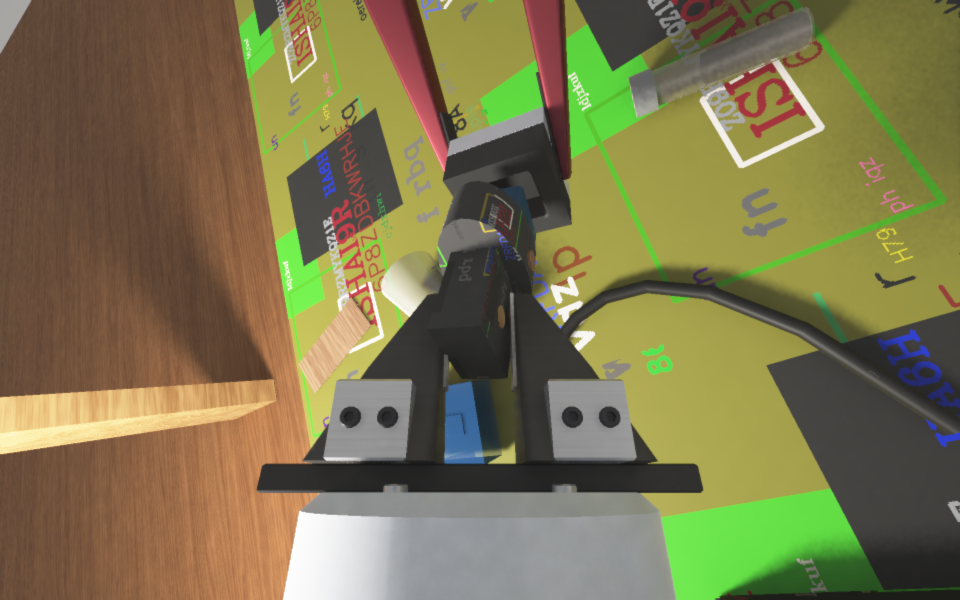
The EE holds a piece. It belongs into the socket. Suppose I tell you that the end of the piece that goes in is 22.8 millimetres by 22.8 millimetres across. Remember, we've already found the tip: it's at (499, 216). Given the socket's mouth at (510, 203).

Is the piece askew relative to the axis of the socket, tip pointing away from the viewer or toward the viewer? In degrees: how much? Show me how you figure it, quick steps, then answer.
Tip at (499, 216)
50 mm back along its center line: (475, 329)
If it were straight, that would be at (490, 341)
The difference has a component of 9.6 px toward the viewer
At about 1.63 px/mm, that's 9.6 / 1.63 = 5.9 mm
Its back end leans asin(5.9 / 50) = 7° that way, so its tip points away from the viewer
So: away, 7°

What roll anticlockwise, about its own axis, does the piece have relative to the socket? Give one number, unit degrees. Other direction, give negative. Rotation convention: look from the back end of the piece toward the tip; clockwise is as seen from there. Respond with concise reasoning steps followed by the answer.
Across its tip, its midline runs from (471, 220) to (528, 211)
Matched to the socket, that would run from (472, 223) to (528, 209)
So it's rolled about 6° clockwise
So: -6

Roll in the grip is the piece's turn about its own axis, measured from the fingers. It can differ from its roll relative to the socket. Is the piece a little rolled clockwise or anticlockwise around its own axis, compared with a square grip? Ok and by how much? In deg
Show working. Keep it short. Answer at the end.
Across its tip, its midline runs from (471, 220) to (528, 211)
Square in the fingers, that would run from (469, 213) to (529, 219)
So it's rolled about 18° anticlockwise
So: anticlockwise, 18°

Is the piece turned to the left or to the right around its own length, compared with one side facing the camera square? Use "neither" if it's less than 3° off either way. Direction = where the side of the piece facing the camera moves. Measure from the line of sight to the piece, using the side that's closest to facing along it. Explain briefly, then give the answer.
Across its tip, its midline runs from (471, 220) to (528, 211)
Square to the camera, that would run from (469, 210) to (528, 222)
So it's rolled about 26° to the left
So: left

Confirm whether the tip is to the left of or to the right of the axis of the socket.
left

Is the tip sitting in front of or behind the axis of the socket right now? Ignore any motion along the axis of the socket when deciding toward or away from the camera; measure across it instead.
in front
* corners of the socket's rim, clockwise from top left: (470, 190), (529, 171), (547, 216), (494, 230)
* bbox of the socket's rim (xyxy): [470, 171, 547, 230]
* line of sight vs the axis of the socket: 43°
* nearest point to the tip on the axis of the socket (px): (508, 229)
